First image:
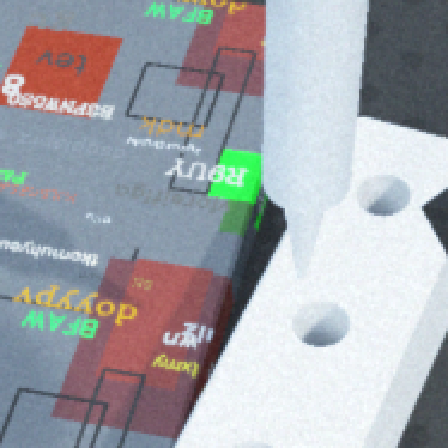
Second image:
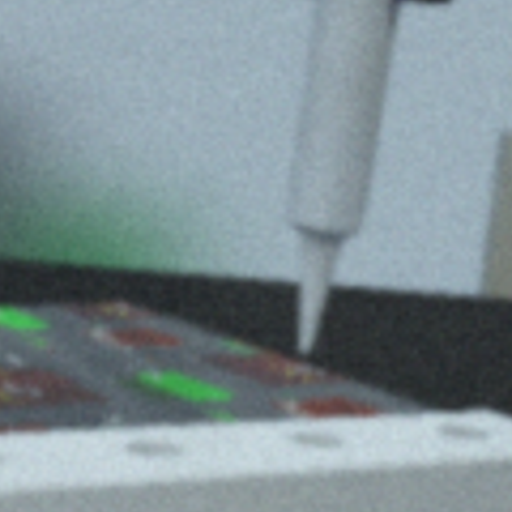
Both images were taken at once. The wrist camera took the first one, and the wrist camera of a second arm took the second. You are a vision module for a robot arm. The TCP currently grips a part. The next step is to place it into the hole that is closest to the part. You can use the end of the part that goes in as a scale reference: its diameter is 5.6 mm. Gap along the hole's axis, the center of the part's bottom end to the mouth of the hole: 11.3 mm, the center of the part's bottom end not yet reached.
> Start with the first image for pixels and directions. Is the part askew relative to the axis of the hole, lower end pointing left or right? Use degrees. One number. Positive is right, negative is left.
-4

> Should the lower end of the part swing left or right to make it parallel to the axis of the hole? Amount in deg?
right, 4°

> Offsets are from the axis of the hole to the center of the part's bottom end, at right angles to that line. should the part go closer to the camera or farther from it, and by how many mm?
farther from the camera, 1.6 mm

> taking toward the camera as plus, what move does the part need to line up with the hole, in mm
-1.6 mm

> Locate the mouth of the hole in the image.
(321,323)

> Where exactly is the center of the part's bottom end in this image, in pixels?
(301,275)

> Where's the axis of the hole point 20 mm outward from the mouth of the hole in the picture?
(317,214)

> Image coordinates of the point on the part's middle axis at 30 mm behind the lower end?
(312,85)

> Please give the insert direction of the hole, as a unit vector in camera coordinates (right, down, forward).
[0.03, 0.49, 0.87]

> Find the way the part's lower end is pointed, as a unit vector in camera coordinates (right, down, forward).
[-0.04, 0.48, 0.88]

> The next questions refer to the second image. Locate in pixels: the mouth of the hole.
(316,440)

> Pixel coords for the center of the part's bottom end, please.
(304,351)

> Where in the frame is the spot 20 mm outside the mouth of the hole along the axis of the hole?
(333,284)

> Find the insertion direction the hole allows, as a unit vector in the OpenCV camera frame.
[-0.09, 0.96, 0.27]

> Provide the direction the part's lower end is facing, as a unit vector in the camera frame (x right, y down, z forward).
[-0.14, 0.94, 0.31]

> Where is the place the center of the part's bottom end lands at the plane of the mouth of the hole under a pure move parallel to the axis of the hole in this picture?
(295,438)

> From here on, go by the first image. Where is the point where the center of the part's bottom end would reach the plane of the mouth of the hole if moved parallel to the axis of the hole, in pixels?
(303,334)
